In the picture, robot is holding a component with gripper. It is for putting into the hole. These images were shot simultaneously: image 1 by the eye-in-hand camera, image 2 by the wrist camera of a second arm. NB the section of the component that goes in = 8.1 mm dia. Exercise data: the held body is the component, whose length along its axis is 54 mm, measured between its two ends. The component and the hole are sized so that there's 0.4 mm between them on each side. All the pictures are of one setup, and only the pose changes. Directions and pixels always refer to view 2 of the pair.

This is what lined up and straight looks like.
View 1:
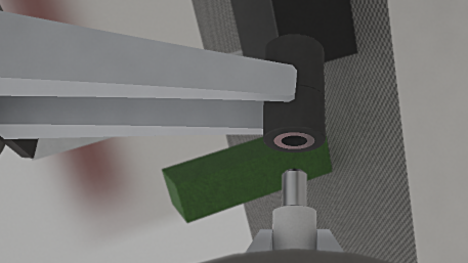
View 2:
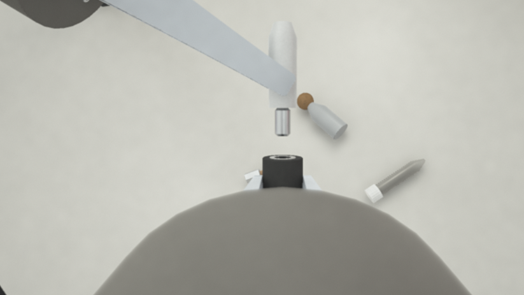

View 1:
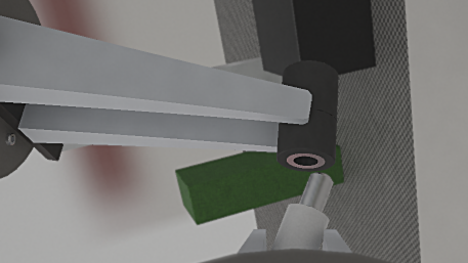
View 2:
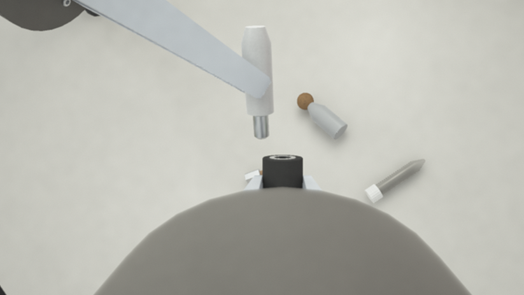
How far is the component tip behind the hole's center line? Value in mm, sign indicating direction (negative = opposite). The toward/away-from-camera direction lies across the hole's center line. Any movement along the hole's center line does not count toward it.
6.4
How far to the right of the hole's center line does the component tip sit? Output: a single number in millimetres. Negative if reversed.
-10.9
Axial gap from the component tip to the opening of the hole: 9.8 mm

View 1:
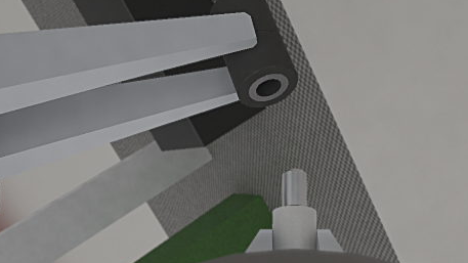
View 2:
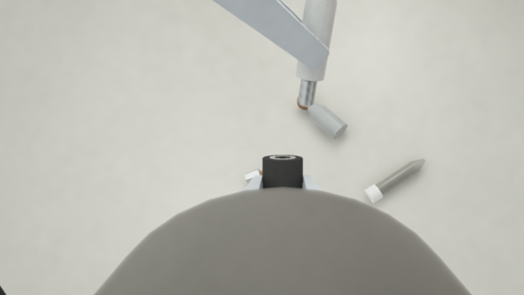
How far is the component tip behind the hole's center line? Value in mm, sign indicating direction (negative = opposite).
-0.1
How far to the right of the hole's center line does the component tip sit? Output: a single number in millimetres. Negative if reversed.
11.4
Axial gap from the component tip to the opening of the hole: 26.6 mm

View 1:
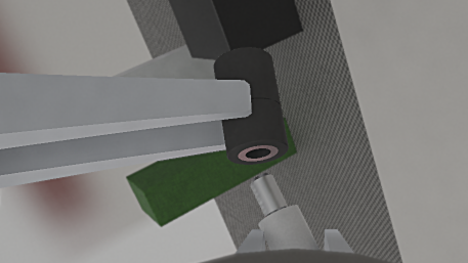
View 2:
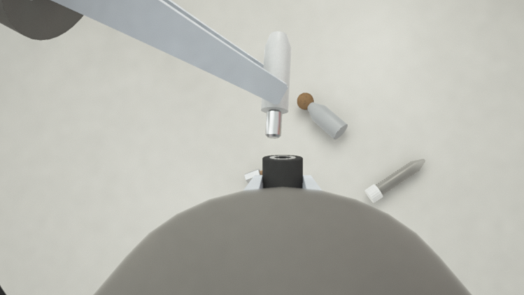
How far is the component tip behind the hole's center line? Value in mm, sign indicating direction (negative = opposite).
-0.6
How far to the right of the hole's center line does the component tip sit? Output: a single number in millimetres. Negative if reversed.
-4.9
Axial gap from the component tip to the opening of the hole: 10.2 mm
